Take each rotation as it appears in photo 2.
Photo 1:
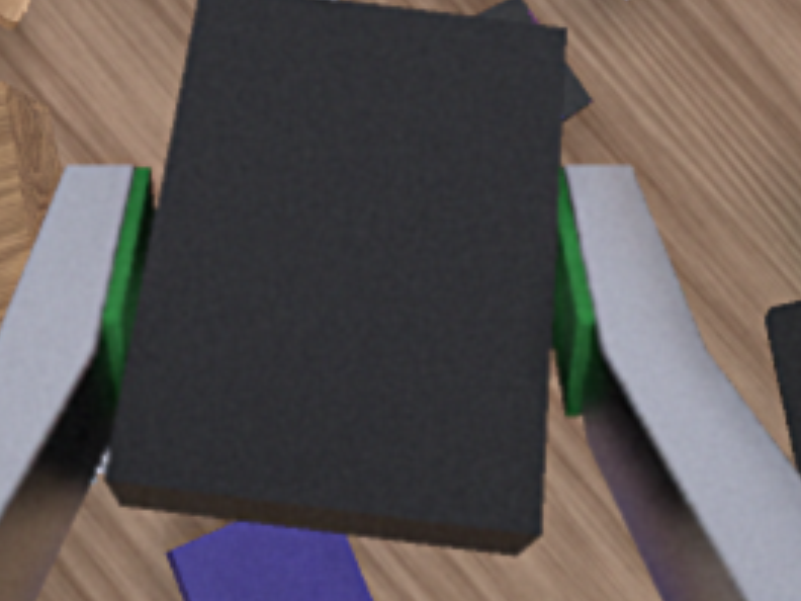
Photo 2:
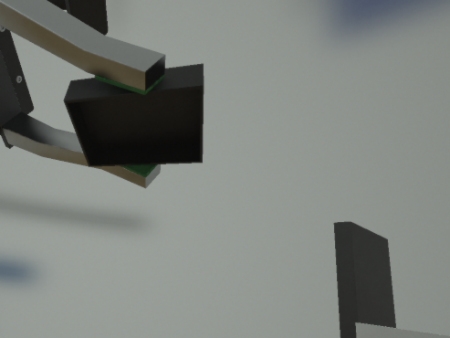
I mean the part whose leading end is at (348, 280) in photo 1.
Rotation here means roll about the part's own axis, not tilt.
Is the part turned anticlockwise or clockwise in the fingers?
anticlockwise
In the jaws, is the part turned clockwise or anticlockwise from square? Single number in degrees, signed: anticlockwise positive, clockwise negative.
7
